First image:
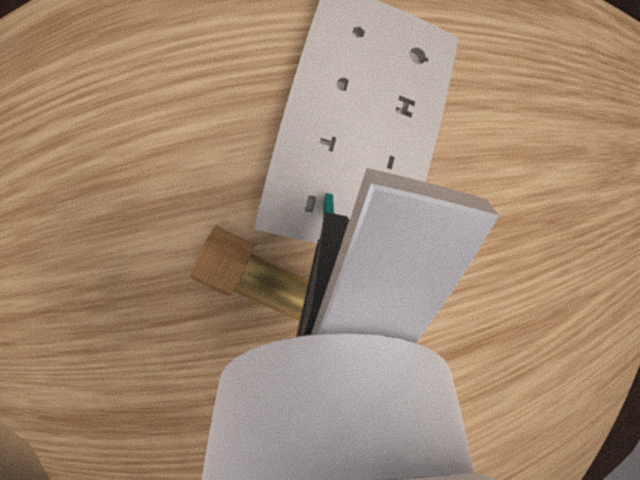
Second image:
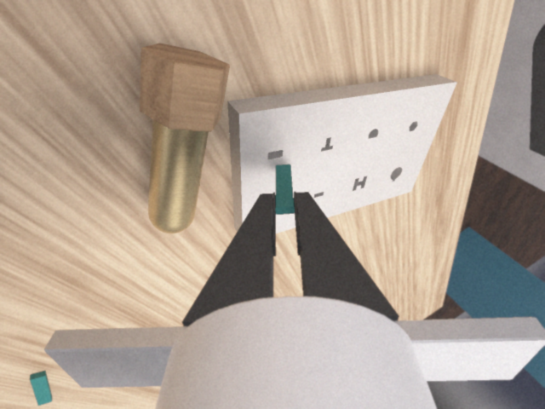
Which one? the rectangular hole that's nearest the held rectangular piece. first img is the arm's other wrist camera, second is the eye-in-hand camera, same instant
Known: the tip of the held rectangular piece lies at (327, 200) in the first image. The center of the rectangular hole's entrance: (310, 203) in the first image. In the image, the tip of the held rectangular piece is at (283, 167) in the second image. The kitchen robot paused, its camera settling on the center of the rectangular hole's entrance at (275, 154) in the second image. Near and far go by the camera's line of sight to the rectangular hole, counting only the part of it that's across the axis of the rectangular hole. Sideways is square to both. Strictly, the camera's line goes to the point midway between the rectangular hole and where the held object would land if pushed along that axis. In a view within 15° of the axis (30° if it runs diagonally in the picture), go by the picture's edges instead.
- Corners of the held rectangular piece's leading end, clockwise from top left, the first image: (325, 192), (333, 193), (330, 207), (322, 206)
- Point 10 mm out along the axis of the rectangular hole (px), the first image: (313, 206)
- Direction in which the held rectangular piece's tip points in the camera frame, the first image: [0.00, -0.61, 0.79]
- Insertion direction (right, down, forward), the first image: [-0.17, -0.23, 0.96]
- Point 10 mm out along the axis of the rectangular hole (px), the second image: (284, 164)
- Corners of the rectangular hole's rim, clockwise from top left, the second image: (268, 152), (283, 149), (282, 157), (267, 160)
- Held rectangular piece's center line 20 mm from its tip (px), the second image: (284, 189)
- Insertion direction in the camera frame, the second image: [-0.43, -0.59, 0.68]
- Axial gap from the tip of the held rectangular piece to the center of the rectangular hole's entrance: 2 mm
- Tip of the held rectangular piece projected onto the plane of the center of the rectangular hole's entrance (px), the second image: (281, 165)
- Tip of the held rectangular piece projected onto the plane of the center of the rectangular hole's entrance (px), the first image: (327, 199)
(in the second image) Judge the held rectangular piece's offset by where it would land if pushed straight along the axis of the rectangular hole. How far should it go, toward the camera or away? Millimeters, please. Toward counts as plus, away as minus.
+8 mm
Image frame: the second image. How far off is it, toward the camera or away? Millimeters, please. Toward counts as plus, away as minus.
-8 mm
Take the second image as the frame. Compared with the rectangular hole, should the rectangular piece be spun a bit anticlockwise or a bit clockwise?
clockwise
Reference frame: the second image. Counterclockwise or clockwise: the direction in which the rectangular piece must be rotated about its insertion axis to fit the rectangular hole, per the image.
clockwise
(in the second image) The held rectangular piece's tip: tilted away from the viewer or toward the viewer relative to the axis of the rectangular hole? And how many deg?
Away, 19 degrees
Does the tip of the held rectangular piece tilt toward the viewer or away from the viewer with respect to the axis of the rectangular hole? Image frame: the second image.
Away
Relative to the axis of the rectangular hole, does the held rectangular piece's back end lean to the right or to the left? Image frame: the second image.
Left
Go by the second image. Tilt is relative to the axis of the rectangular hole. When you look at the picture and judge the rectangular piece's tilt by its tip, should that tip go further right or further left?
The tip should go further left.
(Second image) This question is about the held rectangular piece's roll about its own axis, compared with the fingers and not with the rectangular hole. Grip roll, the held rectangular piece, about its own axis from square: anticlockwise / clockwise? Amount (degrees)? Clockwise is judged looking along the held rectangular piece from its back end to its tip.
Anticlockwise, 2 degrees
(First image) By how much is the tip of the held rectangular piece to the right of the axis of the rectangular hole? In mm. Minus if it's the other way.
8
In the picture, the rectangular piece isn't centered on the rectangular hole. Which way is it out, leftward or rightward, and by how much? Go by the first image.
Rightward, 8 mm
